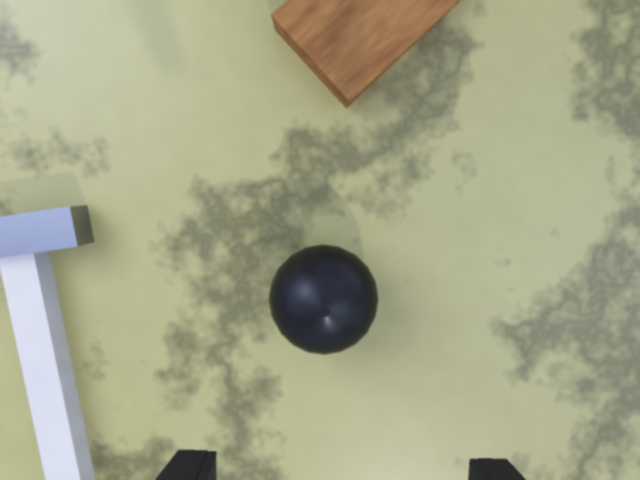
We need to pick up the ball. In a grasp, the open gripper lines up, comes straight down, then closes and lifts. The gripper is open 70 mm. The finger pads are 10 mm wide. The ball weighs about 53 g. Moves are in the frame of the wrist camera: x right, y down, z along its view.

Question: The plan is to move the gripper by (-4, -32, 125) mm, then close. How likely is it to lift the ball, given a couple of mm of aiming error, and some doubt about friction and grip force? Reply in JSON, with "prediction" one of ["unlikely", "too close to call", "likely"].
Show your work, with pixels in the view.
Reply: Open fingertips: (257, 299) and (392, 303)
Their height above the table: 24 mm
Way in: clear.
The fingers overlap it by 32 mm from their tips.
Width at the pads: 55 mm
Once gripped, the pads press on it head-on.
Weight: about 53 g
Center of mass: (323, 298), 2 mm horizontally from the middle of where it's gripped
The pads can hold that.
Answer: {"prediction": "likely"}

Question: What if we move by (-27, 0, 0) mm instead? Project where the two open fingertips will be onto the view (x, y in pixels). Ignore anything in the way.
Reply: (119, 467) and (371, 474)
